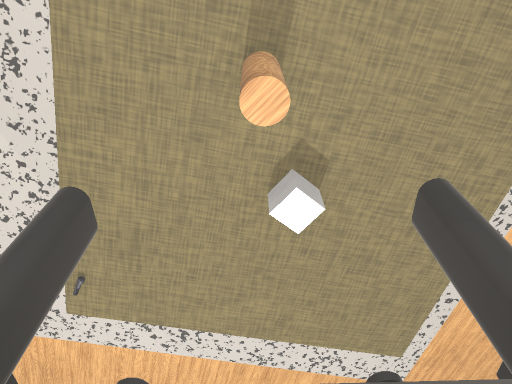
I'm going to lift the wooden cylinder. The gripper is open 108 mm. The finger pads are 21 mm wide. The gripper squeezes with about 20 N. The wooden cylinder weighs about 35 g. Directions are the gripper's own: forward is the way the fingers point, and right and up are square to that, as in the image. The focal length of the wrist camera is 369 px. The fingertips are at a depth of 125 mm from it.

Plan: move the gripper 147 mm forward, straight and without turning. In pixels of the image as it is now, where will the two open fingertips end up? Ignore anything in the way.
(172, 93) and (331, 90)

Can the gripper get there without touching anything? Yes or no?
Yes
